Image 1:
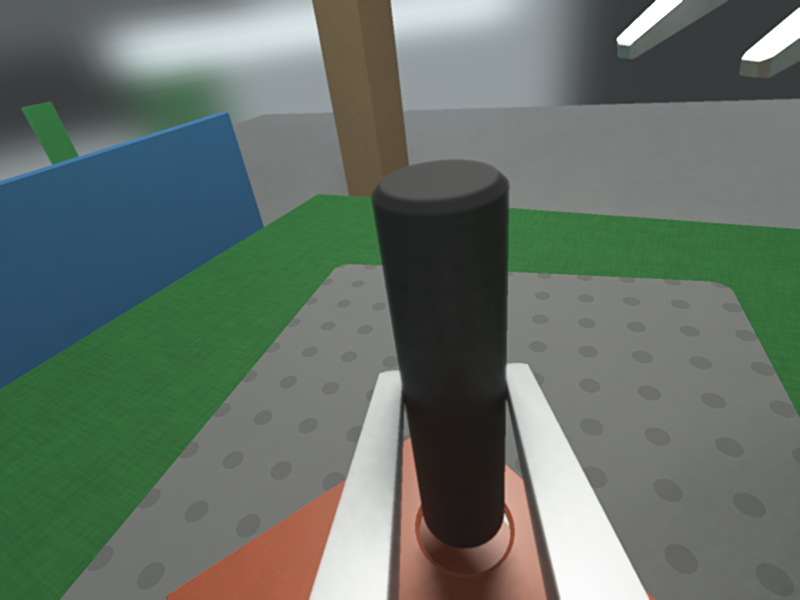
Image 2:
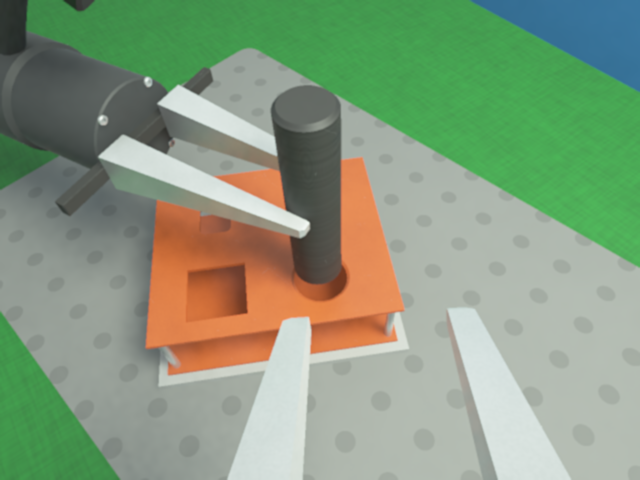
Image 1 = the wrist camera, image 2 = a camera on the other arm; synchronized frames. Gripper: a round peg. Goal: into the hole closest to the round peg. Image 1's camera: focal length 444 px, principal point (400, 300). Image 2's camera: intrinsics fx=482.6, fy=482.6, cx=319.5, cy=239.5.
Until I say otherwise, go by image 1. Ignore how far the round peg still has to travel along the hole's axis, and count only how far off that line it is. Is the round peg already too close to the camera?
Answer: Yes

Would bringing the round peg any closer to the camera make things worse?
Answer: Yes

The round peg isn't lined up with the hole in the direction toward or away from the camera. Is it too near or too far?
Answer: Too near
